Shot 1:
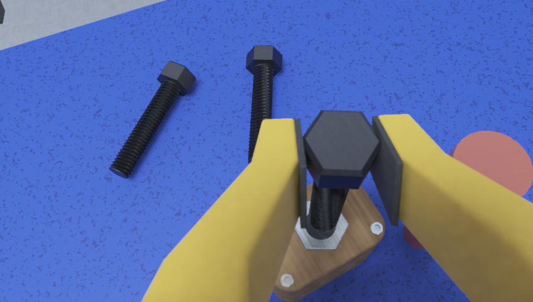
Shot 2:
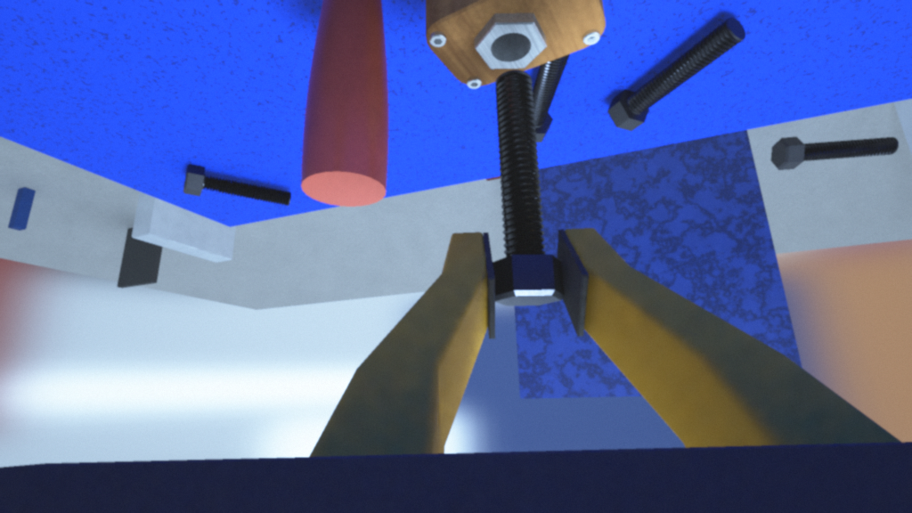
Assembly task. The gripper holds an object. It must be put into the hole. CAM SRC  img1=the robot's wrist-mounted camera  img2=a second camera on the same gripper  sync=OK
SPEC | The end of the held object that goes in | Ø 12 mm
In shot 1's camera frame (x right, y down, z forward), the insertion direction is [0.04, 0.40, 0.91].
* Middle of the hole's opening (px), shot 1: (320, 224)
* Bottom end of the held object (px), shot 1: (323, 217)
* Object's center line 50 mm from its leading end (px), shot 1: (334, 170)
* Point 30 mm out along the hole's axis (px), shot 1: (325, 203)
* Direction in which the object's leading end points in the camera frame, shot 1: [0.04, 0.42, 0.91]
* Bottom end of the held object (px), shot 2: (513, 81)
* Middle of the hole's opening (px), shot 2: (510, 47)
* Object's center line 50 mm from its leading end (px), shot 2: (523, 229)
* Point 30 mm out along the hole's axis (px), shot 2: (516, 127)
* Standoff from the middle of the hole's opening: 13.7 mm
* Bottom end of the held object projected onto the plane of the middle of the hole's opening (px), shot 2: (510, 45)
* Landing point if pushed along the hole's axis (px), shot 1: (320, 226)
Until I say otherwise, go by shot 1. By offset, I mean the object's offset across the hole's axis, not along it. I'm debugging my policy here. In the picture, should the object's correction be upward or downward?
Upward
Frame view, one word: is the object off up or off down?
down
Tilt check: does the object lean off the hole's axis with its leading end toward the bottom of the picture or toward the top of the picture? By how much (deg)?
Down, 1 degree
